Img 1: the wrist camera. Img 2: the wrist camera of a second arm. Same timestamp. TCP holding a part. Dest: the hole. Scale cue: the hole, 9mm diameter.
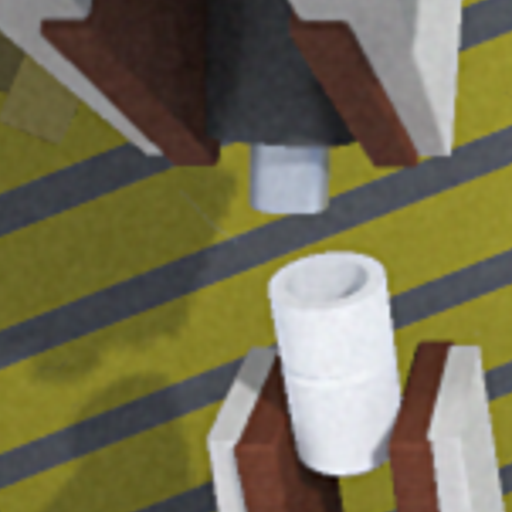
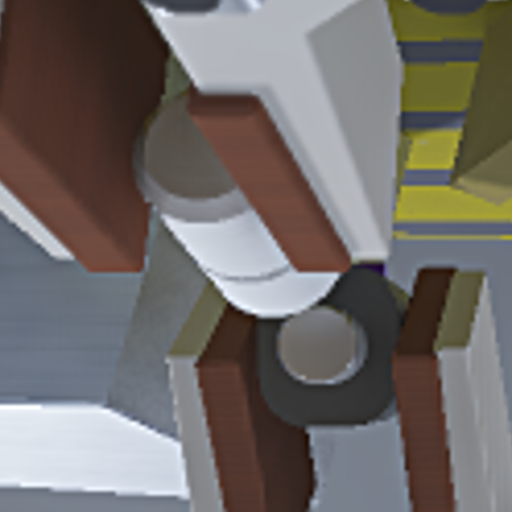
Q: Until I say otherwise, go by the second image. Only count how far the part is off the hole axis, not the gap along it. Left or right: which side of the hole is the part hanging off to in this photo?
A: right
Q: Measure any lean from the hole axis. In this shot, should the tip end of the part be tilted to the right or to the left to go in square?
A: It should be tilted to the left.
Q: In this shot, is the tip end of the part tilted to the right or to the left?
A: It's tilted to the right.
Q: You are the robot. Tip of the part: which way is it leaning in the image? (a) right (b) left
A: a
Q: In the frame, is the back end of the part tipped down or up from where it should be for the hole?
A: up
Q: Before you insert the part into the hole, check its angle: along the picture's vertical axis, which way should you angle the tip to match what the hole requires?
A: Up
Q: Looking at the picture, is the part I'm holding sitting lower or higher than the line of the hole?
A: lower
